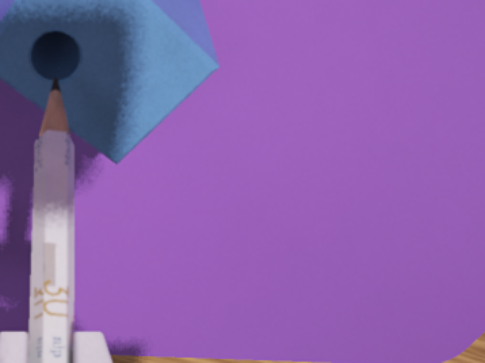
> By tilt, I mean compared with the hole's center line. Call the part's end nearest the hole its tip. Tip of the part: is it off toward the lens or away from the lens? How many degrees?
Toward the lens, 14°
